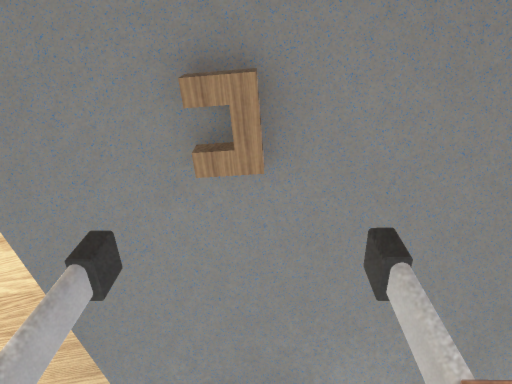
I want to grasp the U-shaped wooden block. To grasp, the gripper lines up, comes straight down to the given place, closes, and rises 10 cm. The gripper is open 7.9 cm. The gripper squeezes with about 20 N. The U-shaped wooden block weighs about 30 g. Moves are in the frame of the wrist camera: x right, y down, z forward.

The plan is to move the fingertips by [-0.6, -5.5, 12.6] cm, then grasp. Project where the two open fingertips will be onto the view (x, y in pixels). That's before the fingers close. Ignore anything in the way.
[184, 139] and [298, 137]

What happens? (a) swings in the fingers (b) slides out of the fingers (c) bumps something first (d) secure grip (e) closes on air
e

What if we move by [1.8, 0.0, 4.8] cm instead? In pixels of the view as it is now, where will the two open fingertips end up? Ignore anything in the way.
[199, 232] and [371, 230]

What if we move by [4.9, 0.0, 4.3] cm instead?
[265, 233] and [445, 232]
